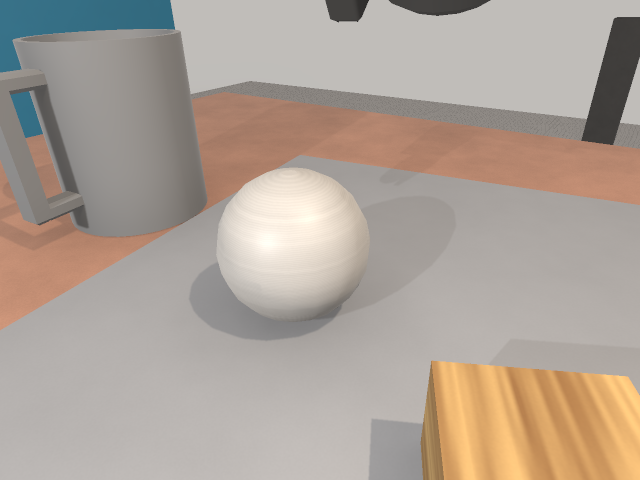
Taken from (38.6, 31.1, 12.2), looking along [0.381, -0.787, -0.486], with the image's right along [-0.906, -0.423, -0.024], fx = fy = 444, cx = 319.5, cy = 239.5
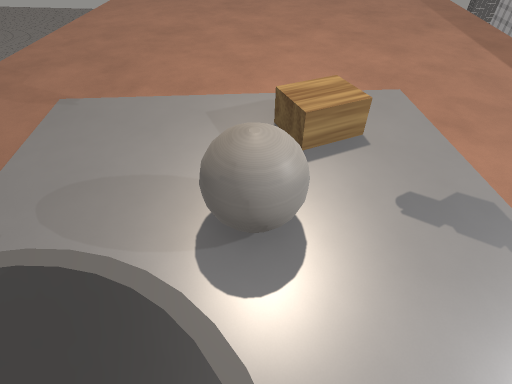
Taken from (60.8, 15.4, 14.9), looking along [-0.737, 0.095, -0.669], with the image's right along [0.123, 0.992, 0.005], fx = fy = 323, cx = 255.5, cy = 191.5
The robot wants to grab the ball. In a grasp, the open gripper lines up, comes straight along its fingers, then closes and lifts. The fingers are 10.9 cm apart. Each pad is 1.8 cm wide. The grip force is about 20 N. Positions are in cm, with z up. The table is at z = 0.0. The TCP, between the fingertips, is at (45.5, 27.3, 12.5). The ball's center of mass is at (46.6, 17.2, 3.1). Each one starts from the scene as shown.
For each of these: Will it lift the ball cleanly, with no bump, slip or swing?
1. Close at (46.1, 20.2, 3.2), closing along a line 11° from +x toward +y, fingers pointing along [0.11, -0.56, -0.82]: No
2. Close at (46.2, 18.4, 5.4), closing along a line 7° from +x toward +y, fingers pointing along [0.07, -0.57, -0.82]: No
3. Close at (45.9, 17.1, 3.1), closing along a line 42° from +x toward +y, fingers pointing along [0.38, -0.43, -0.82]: Yes
